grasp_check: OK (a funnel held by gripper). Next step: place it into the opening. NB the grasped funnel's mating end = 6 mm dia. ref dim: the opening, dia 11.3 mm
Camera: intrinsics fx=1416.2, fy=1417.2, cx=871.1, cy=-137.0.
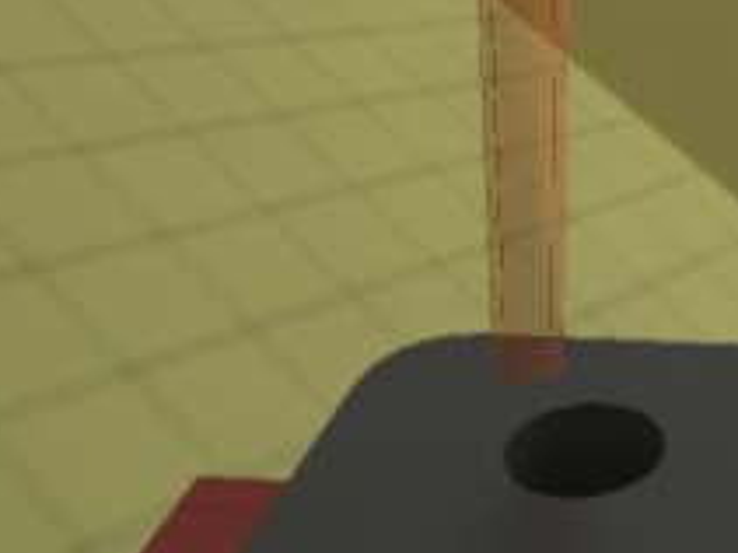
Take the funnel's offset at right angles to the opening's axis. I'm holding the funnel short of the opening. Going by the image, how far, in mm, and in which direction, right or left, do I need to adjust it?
4 mm, right
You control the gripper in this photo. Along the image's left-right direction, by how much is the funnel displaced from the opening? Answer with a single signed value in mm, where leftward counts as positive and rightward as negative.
+4 mm
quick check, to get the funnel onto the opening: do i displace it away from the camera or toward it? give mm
toward the camera, 1 mm
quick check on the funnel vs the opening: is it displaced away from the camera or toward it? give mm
away from the camera, 1 mm
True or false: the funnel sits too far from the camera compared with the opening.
True
